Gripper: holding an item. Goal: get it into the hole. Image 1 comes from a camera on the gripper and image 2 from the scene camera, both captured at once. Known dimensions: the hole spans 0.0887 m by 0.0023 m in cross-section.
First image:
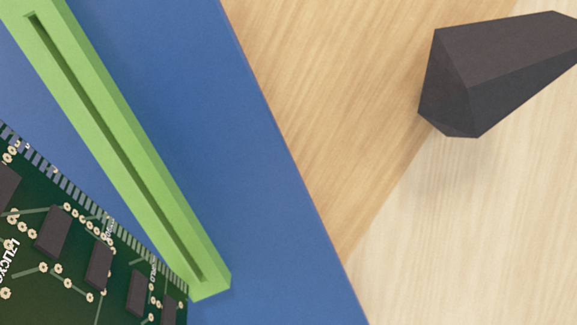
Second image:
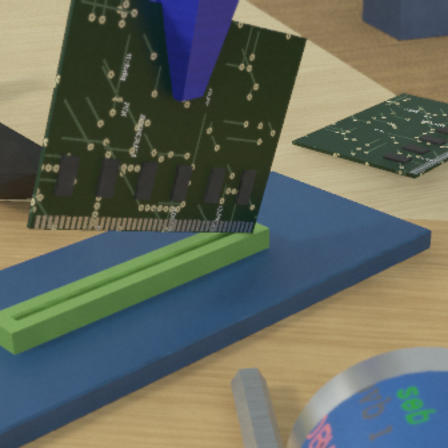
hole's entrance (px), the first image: (129, 168)
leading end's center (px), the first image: (93, 203)
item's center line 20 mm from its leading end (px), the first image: (70, 270)
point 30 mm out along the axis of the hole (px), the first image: (84, 222)
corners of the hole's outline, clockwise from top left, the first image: (29, 23), (37, 19), (204, 278), (198, 280)
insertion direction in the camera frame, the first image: [-0.06, -0.37, 0.93]
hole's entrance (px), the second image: (138, 268)
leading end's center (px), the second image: (151, 230)
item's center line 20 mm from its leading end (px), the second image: (167, 165)
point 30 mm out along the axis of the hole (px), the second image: (132, 176)
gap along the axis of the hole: 0.0143 m
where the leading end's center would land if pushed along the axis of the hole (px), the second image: (154, 274)
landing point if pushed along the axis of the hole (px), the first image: (113, 180)
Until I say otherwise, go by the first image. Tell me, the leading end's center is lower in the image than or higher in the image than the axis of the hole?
lower
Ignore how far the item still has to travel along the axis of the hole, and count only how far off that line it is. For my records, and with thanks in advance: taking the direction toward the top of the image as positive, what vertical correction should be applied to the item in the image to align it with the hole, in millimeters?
+3.5 mm
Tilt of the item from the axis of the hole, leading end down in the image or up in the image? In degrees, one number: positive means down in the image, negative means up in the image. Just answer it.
-18
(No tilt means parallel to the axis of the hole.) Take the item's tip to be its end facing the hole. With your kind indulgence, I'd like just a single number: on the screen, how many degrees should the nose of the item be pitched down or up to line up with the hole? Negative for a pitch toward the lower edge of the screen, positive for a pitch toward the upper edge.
-18°
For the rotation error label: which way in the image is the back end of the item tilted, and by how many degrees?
Right, 5°
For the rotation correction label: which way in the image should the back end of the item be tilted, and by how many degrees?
Left, 5°
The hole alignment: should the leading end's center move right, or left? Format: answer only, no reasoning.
right
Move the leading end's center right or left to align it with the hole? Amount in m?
right, 0.0050 m
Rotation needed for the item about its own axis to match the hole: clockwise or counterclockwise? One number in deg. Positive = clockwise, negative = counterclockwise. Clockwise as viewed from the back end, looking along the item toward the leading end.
1
